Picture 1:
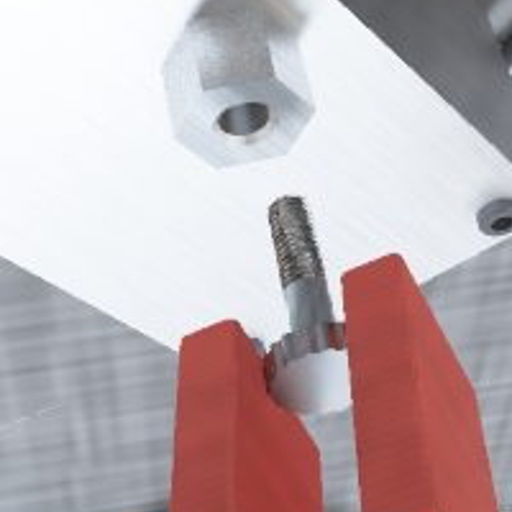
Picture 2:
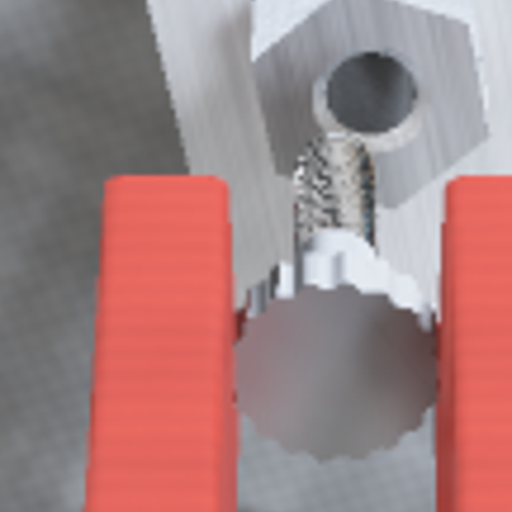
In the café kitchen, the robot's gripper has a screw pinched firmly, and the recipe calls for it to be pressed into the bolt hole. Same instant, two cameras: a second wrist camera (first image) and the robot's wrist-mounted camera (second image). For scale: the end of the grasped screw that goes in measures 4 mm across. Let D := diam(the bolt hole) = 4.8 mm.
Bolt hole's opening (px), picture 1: (245, 124)
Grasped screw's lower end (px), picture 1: (288, 207)
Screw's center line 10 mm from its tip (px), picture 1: (307, 298)
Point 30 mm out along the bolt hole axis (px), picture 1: (309, 410)
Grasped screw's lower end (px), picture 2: (335, 165)
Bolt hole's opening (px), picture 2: (371, 100)
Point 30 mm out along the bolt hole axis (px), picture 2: (376, 396)
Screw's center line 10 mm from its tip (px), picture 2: (335, 272)
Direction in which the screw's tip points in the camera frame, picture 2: [0.00, -0.57, 0.82]
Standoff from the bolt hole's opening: 9.8 mm
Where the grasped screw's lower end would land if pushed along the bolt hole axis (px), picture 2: (335, 81)
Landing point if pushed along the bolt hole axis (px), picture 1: (268, 122)
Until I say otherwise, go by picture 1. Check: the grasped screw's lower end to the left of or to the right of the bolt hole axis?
Right
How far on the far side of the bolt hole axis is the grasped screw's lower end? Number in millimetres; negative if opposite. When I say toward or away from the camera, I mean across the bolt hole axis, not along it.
0.5
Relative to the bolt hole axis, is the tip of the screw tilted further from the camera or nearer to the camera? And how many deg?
3 deg further
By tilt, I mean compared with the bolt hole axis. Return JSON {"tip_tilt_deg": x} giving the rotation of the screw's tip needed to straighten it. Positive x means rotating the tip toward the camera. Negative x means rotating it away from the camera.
{"tip_tilt_deg": 3}
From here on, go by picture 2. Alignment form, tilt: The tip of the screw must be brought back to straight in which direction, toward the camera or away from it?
The tip must be brought back 3° away from the camera.
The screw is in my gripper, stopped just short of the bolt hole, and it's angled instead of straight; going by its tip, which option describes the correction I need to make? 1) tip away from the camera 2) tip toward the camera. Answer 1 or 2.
1
